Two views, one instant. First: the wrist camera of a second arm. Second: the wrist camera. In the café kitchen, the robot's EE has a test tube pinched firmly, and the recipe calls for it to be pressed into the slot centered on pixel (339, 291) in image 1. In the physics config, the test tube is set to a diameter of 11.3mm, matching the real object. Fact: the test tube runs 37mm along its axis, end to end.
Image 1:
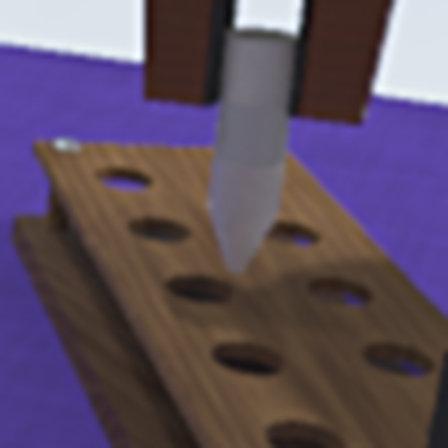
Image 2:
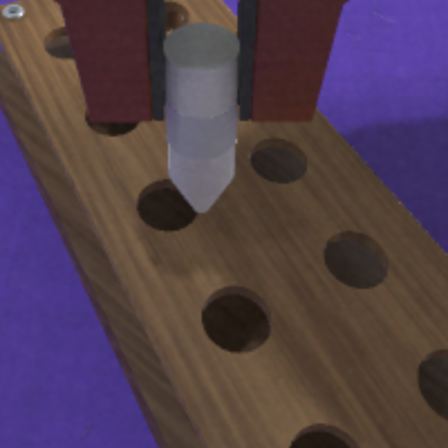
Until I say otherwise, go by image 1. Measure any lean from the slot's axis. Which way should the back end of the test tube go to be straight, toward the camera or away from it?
Toward the camera, by 3°.
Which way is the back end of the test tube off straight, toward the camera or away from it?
Away from the camera, by 3°.
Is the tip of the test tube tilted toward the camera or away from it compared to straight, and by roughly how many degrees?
Toward the camera, 3°
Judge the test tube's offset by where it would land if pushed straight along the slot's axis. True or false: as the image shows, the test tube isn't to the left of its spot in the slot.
False
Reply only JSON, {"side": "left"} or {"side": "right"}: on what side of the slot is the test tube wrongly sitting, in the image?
{"side": "left"}
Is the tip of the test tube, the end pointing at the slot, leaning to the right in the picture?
Yes
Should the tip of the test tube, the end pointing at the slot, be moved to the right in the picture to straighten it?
No
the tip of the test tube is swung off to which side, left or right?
right
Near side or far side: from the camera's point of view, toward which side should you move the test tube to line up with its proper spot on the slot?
Far side
